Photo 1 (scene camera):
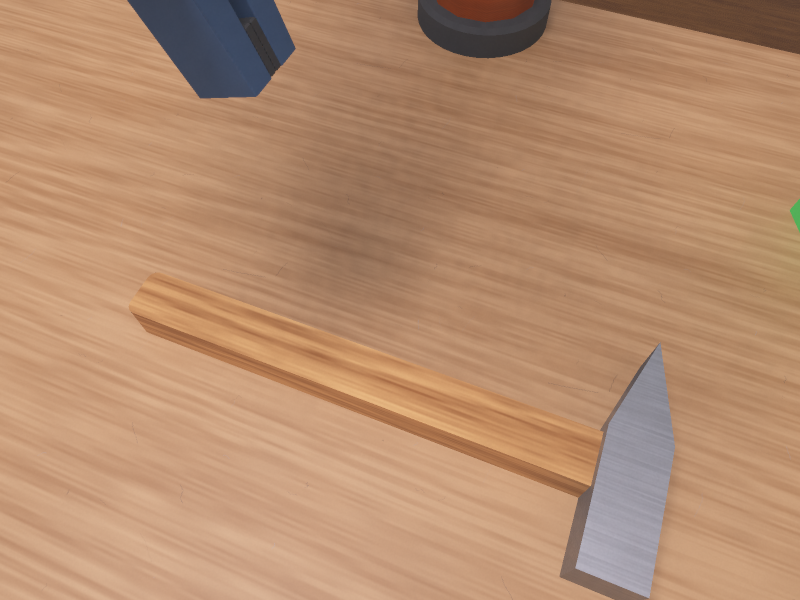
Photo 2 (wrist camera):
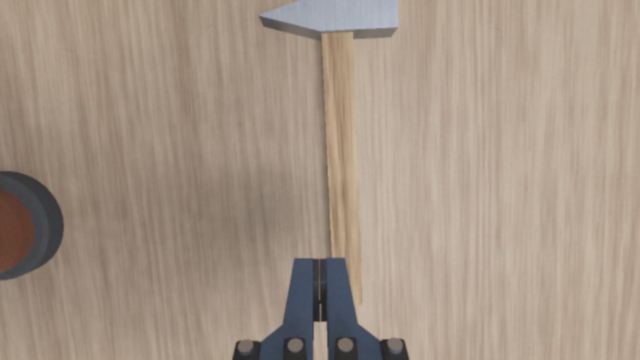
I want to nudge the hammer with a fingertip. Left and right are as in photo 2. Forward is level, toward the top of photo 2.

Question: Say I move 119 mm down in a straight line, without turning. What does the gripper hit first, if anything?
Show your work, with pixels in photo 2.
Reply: Path of the gripper's tip: (319, 277) to (319, 217)
Height above the table: 151 mm to 32 mm
Nothing is in the way.
Answer: Nothing
